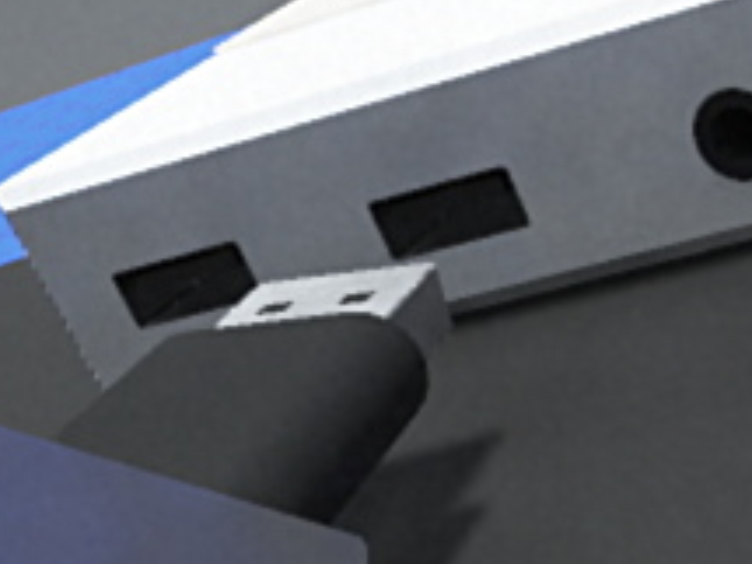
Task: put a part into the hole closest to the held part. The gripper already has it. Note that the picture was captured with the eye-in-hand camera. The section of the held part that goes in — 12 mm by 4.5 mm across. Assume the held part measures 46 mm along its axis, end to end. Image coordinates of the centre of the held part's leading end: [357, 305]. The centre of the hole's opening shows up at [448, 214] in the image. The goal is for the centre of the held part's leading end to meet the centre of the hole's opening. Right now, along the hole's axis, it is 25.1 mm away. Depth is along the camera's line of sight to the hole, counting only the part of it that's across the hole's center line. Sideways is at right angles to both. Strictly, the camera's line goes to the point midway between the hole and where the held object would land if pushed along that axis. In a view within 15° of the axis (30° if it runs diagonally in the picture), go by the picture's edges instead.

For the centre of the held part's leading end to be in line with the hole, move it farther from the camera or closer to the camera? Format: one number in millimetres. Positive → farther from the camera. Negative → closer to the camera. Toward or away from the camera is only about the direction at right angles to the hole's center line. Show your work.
Leading end at [357, 305], hole at [448, 214]
Gap along the axis ≈ 25.1 mm
Pushed straight in, it lands at [504, 172]
Its miss has a component of 69.7 px closer to the camera
Scale that way ≈ 11.42 px/mm
Offset = 69.7 / 11.42 = 6.1 mm
Final answer: 6.1
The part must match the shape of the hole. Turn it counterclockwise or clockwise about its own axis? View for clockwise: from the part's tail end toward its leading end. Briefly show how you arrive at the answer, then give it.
Across its leading end, its midline runs from [346, 272] to [367, 338]
Matched to the hole, that would run from [341, 273] to [372, 337]
So it's rolled about 9° clockwise
Final answer: counterclockwise
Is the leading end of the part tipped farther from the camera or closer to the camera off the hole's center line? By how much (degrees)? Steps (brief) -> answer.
If it were straight, the part would be seen about 36° from end-on
It's seen about 29° from end-on
Its tail end leans 36 - 29 = 7° closer to the camera, so its leading end points farther from the camera
Final answer: 7 deg farther
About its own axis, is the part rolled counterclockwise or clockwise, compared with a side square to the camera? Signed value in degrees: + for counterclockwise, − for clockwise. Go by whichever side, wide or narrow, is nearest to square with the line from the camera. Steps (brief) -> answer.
Across its leading end, its midline runs from [346, 272] to [367, 338]
Square to the camera, that would run from [329, 280] to [384, 330]
So it's rolled about 35° clockwise
Final answer: -35
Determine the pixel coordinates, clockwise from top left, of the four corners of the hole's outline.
[365, 203], [505, 164], [532, 225], [393, 262]
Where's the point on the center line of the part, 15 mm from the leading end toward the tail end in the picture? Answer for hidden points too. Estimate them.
[271, 396]
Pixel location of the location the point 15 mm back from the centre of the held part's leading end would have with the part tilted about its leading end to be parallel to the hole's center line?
[245, 406]
